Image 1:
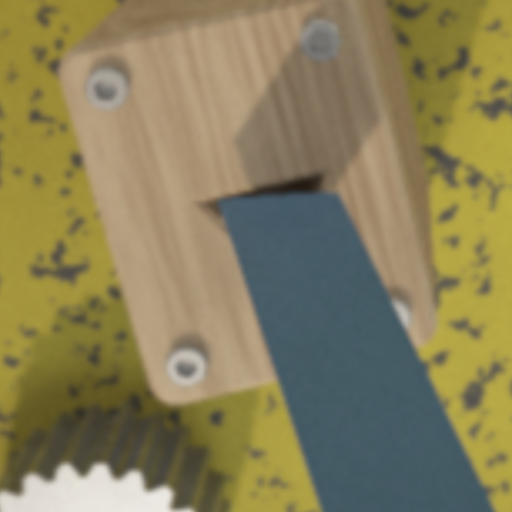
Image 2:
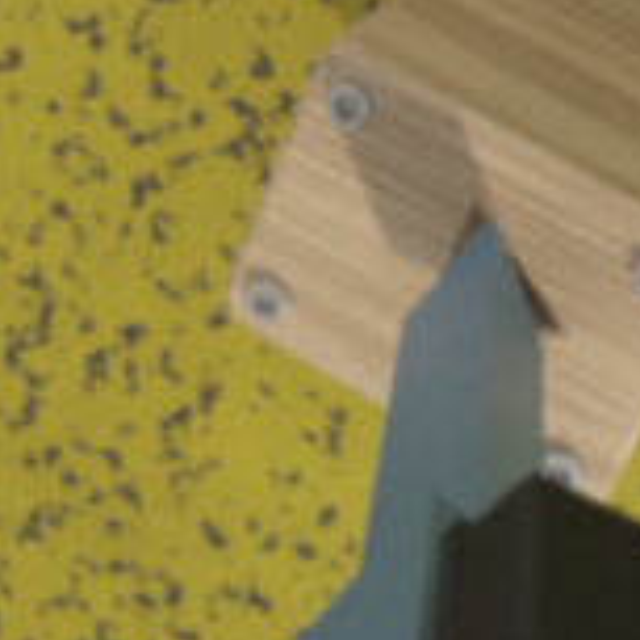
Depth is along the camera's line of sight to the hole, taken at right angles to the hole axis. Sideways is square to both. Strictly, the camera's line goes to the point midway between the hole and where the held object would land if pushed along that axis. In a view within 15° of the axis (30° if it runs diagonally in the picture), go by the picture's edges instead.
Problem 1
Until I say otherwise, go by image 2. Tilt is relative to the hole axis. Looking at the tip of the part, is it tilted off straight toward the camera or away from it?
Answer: Away

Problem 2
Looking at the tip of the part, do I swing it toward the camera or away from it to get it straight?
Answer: Toward

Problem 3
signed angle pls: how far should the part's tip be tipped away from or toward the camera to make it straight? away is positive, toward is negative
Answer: -15°

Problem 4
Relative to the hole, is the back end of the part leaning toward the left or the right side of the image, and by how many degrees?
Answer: Toward the right side, 12 degrees

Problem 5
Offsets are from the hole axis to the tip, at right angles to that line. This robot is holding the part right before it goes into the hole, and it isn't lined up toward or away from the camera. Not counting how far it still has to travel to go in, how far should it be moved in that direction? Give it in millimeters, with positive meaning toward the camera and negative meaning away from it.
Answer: -1 mm

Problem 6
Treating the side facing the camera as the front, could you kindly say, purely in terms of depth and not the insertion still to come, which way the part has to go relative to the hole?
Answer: Toward the back

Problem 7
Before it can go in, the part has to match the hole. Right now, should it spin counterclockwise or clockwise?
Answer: counterclockwise

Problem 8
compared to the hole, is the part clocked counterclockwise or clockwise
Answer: clockwise
